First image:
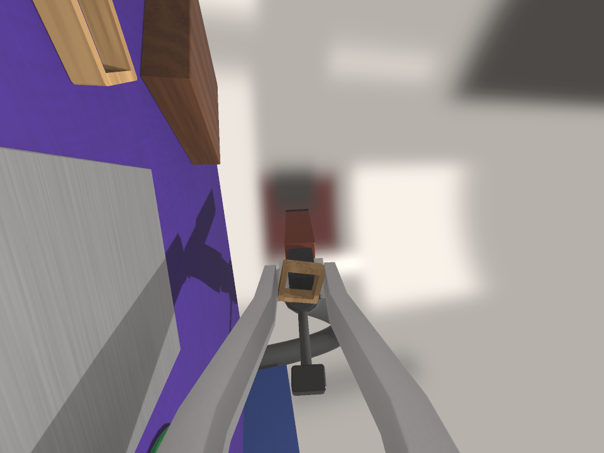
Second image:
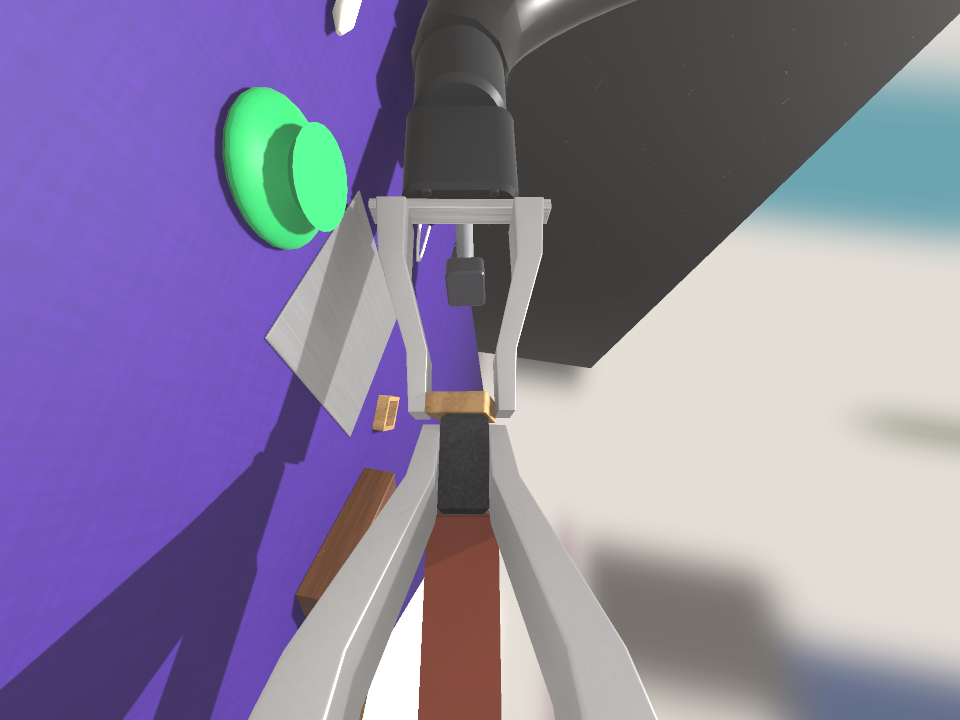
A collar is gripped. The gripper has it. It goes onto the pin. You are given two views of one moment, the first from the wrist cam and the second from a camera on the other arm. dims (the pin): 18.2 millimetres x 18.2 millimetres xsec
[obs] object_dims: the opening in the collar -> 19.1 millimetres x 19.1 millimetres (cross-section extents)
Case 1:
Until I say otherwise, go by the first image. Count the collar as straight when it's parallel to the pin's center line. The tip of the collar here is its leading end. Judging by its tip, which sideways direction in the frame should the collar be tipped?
Right

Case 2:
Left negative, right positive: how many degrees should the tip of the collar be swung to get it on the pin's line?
2.1°

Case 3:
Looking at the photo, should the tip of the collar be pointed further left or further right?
It should be pointed further right.

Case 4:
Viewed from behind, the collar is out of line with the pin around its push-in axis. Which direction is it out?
Clockwise

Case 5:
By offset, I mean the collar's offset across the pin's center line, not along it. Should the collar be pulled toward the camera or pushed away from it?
pushed

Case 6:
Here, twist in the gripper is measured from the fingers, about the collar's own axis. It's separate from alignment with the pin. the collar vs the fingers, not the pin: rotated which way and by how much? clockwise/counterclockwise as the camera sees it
clockwise, 12.9°

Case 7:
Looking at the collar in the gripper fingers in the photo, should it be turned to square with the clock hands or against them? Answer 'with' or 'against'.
against

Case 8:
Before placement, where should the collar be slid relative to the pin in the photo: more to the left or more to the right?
It should be slid more to the right.

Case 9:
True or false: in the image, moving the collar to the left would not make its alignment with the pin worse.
False

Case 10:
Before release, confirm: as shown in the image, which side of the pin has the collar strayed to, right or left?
Left
